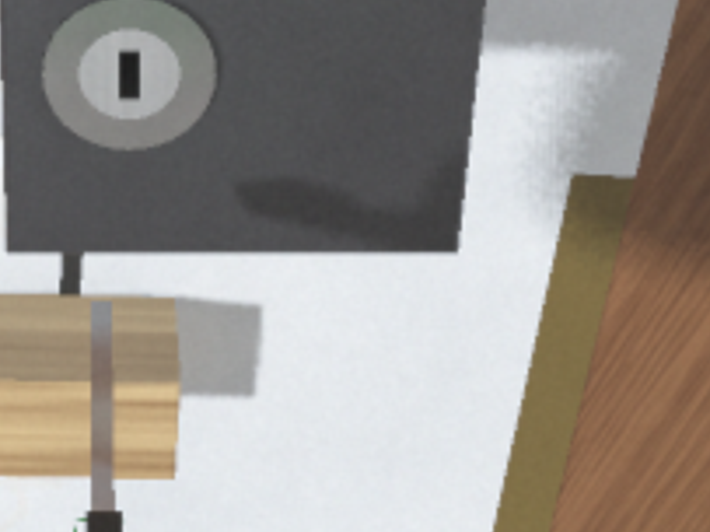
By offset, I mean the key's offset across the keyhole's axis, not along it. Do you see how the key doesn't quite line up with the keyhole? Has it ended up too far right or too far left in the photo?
It's ended up too far left.
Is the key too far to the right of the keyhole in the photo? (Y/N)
N
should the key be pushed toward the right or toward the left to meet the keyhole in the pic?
toward the right
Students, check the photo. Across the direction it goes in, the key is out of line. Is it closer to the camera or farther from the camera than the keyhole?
Farther
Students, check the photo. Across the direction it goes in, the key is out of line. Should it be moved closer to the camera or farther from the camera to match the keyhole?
Closer
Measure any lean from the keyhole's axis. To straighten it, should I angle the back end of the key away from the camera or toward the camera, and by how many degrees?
Toward the camera, 6.9 degrees
